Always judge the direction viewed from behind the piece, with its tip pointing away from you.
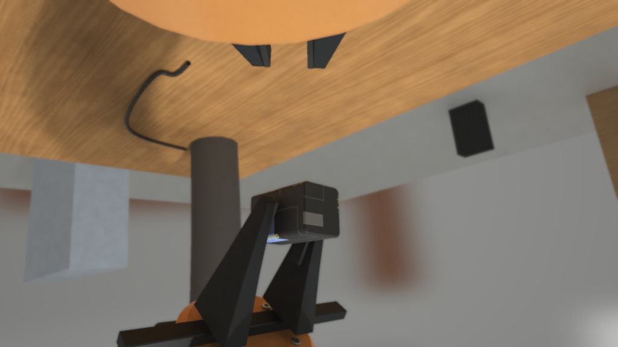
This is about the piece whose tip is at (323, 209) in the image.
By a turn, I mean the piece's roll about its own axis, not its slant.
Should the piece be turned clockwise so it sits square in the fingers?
yes
